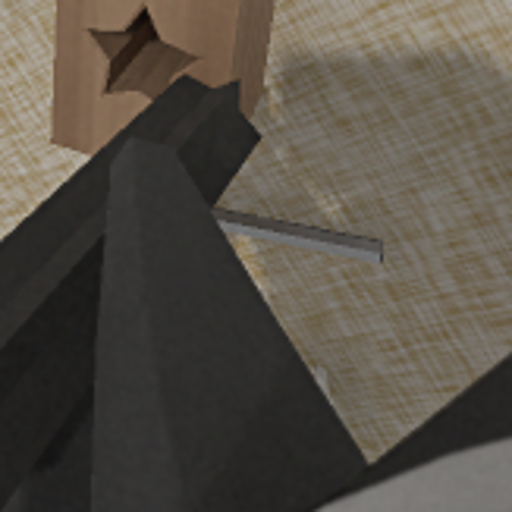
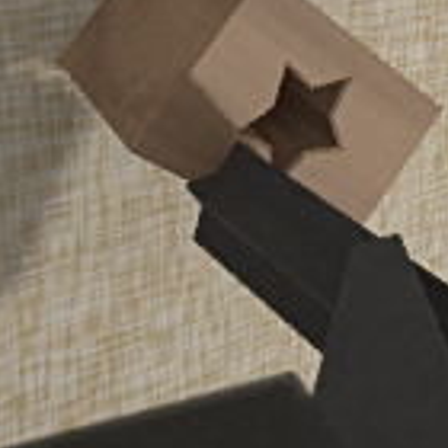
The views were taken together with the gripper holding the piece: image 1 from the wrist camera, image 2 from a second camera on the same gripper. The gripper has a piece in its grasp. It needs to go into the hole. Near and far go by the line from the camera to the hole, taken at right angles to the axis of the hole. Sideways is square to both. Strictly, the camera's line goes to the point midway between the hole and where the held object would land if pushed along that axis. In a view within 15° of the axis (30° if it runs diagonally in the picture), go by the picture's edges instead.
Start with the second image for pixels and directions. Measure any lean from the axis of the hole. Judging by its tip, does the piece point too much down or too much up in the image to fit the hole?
down
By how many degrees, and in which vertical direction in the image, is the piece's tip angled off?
6° down
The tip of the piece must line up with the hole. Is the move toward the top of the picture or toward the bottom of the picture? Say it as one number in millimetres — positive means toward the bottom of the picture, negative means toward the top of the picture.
-16.7
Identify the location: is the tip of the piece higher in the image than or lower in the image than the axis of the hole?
Lower
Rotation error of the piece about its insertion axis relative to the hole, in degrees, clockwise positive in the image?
+24
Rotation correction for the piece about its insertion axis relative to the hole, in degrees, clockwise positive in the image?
-24
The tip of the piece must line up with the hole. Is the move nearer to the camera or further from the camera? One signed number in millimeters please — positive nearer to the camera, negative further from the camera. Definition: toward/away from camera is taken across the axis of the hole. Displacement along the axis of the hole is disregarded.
-2.8
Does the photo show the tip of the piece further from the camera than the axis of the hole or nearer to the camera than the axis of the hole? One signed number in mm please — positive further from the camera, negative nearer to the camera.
-2.8
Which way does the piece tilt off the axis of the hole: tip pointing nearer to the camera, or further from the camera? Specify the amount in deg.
5° nearer
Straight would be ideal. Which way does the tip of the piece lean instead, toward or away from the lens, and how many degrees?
Toward the lens, 5°
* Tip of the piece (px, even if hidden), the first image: (215, 113)
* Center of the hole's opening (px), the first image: (139, 62)
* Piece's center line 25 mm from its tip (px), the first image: (160, 176)
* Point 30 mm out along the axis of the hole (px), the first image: (71, 147)
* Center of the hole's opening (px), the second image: (299, 123)
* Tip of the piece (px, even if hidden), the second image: (226, 190)
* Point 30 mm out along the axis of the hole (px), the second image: (400, 204)
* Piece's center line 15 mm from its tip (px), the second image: (279, 231)
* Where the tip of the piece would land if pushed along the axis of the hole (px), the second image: (223, 187)
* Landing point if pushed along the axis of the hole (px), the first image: (217, 110)
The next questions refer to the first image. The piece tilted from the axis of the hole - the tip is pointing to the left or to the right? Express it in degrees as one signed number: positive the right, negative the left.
7
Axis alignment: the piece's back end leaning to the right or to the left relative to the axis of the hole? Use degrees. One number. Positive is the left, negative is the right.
7
